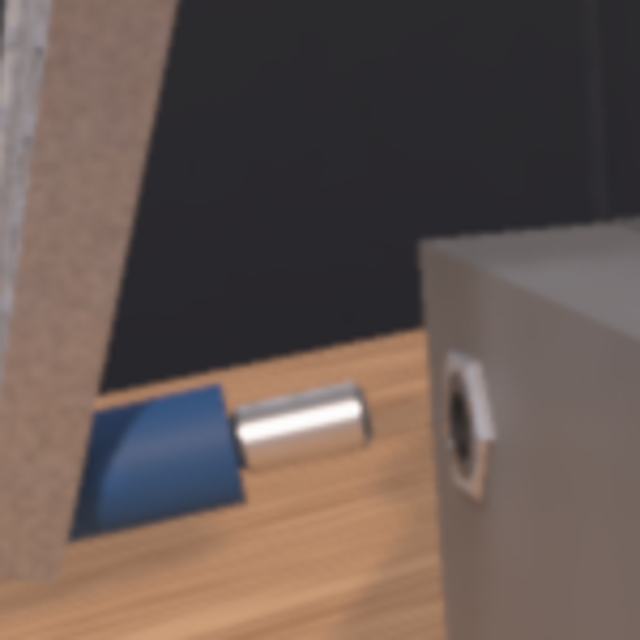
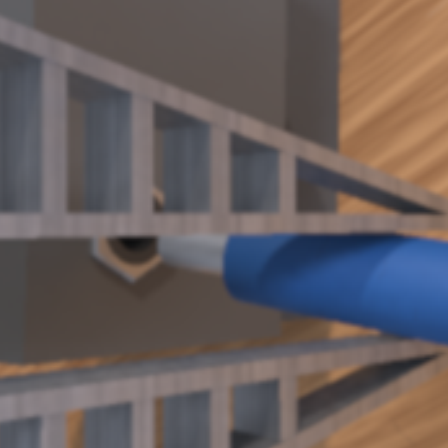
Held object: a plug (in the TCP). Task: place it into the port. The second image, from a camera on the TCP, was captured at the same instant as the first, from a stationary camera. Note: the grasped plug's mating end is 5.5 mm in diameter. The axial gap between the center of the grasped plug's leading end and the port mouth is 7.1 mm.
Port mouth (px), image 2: [137, 226]
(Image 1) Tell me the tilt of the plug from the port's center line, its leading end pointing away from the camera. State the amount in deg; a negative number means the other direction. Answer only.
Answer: -10
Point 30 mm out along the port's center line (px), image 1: [86, 468]
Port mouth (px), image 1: [460, 426]
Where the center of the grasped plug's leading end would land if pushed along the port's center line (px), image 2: [125, 239]
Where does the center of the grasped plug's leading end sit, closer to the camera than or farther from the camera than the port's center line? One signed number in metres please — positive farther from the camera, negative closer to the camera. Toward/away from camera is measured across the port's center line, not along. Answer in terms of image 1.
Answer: 0.001
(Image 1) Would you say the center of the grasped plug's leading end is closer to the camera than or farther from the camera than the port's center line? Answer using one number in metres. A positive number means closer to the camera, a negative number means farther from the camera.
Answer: -0.001
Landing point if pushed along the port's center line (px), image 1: [454, 403]
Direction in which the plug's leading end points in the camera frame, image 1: [0.97, -0.22, 0.08]
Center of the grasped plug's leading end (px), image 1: [368, 412]
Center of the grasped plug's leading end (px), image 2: [169, 240]
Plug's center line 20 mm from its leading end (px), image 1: [122, 467]
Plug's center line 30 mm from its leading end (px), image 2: [411, 286]
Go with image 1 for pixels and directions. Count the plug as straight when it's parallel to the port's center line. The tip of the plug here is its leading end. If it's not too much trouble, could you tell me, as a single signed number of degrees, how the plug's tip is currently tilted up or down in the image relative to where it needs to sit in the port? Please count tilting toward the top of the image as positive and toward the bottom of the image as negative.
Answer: +6°
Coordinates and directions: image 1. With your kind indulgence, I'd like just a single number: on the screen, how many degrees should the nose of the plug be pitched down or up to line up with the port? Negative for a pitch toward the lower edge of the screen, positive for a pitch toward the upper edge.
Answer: -6°
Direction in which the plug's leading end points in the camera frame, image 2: [-0.91, -0.14, 0.39]
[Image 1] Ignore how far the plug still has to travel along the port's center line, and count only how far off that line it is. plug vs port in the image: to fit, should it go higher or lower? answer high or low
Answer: low
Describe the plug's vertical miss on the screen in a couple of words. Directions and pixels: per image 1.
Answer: Too far up
